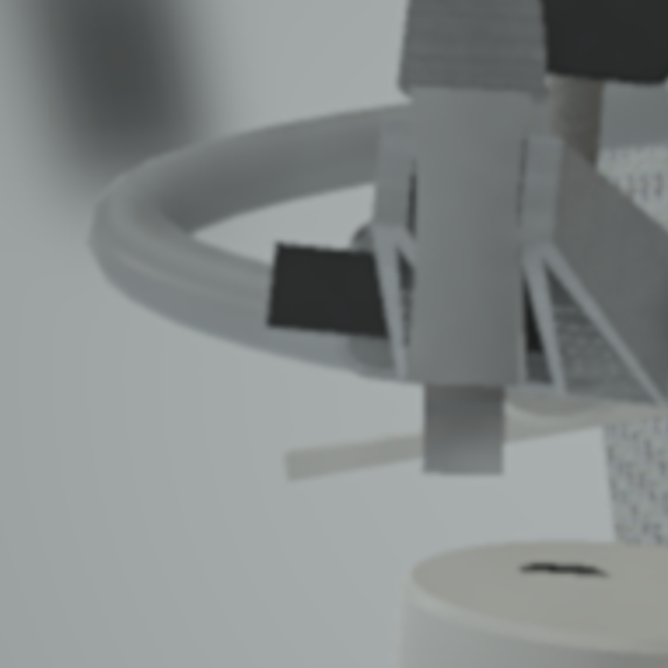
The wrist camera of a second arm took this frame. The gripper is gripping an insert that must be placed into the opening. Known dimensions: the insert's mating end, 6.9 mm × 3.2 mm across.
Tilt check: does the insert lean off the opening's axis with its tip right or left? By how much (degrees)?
Right, 3°

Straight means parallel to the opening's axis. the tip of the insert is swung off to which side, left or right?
right

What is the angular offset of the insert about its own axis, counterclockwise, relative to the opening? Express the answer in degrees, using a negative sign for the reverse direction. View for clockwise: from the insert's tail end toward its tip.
0

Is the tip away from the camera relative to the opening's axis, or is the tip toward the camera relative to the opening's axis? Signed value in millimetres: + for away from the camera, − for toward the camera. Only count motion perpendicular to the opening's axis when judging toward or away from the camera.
7.6

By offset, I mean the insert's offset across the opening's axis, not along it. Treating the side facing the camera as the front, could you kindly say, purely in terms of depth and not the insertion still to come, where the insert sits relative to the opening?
Behind it

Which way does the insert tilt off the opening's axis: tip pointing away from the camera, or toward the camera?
Away
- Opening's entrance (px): (563, 568)
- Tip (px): (465, 472)
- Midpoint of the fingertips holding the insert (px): (467, 181)
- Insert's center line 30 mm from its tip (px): (474, 121)
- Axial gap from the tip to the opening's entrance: 6.5 mm
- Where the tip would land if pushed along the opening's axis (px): (459, 546)
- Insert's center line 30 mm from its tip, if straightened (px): (492, 127)
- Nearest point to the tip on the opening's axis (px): (569, 489)
